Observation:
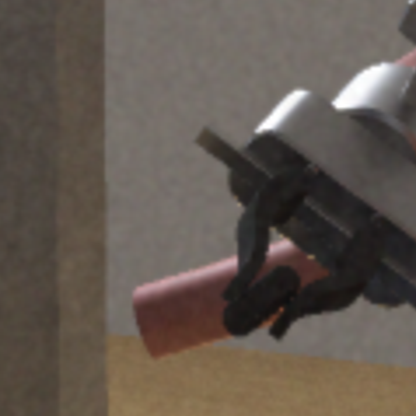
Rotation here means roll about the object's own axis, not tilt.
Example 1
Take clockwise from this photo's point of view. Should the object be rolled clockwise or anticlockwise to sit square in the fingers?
anticlockwise
